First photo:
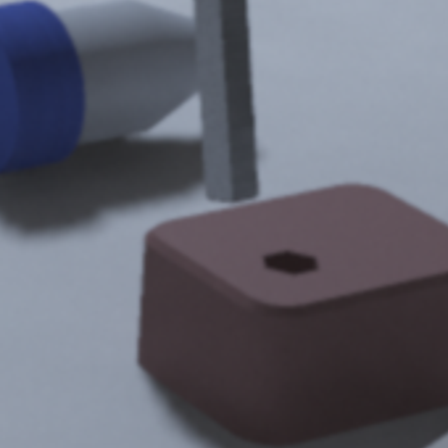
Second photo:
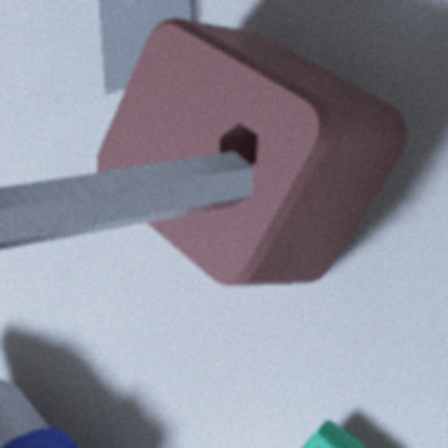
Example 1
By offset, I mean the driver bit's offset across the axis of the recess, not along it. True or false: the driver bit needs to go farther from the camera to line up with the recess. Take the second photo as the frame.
True
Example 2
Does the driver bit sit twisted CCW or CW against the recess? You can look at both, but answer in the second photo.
It sits twisted 6° CW.
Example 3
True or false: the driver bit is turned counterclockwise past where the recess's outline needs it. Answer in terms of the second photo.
False
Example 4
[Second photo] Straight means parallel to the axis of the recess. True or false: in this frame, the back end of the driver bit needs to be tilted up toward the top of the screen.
True
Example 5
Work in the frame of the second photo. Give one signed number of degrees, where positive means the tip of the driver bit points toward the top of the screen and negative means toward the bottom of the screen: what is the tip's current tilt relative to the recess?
9
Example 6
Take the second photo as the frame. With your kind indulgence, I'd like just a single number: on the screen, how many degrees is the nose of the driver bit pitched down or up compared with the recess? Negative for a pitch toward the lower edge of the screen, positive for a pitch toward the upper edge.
+9°
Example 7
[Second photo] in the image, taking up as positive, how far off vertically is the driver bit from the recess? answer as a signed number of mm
-5.0 mm
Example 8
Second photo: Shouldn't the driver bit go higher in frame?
Yes
